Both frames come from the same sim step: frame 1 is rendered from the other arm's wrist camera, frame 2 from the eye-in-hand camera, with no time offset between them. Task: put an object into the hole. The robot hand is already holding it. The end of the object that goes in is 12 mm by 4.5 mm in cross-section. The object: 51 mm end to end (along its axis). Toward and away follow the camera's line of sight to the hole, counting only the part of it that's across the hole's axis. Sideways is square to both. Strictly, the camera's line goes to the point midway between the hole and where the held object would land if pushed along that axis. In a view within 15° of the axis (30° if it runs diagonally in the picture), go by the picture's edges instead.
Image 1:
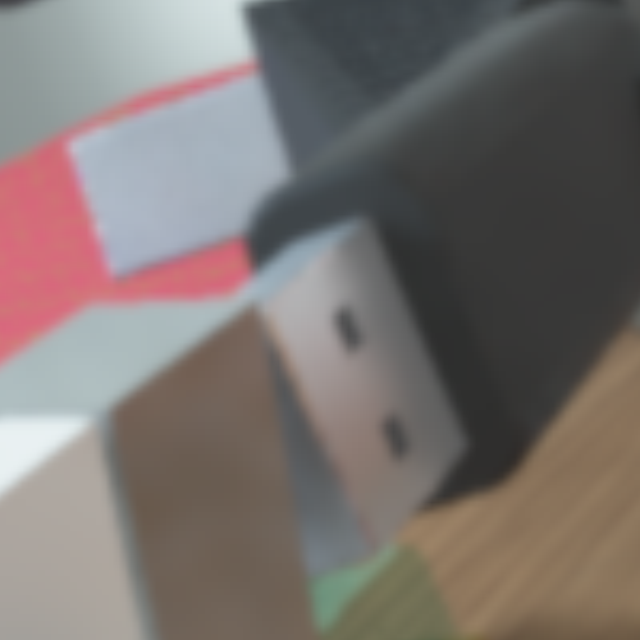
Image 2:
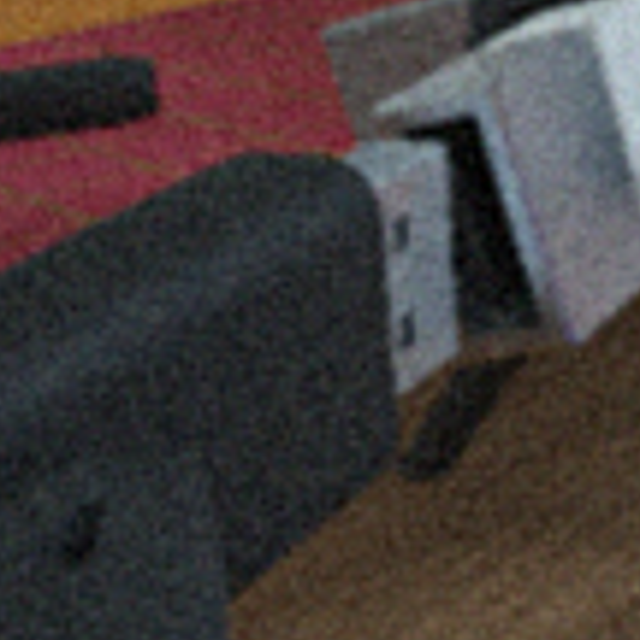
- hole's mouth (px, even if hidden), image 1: (209, 478)
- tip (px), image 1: (280, 450)
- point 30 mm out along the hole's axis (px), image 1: (461, 265)
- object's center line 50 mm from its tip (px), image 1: (605, 123)
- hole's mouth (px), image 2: (471, 228)
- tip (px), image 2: (416, 247)
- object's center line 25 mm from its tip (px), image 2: (166, 408)
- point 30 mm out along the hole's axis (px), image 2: (173, 450)
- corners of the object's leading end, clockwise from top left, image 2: (373, 138), (447, 143), (458, 354), (387, 346)
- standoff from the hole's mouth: 3 mm
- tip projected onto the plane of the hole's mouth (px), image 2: (437, 232)
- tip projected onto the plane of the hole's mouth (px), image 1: (254, 473)

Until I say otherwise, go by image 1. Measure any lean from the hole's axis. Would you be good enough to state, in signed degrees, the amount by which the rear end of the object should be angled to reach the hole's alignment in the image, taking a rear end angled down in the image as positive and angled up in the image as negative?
+2.7°

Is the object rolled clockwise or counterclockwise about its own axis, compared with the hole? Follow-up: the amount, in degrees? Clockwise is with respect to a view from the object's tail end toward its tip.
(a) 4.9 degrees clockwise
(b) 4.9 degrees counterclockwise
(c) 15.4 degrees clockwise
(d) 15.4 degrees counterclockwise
c

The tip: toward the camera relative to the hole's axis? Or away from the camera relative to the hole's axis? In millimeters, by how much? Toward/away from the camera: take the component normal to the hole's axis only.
toward, 2 mm

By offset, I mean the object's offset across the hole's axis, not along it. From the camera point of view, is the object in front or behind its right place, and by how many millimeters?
In front, 2 mm

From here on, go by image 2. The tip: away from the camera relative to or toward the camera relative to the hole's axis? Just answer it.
away

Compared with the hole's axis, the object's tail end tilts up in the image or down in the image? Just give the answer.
up

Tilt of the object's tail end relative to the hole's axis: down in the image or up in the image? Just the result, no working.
up
